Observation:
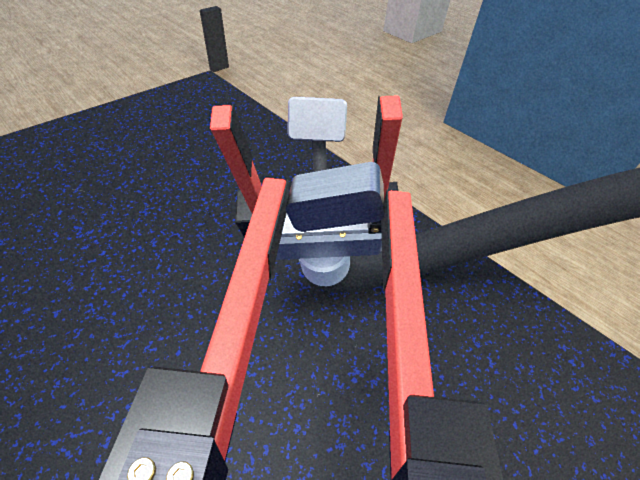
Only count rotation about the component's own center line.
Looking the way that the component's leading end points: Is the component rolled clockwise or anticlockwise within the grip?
Anticlockwise
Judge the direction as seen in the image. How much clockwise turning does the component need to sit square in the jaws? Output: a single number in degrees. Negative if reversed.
19
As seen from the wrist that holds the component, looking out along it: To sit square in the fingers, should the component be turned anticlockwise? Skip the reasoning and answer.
No
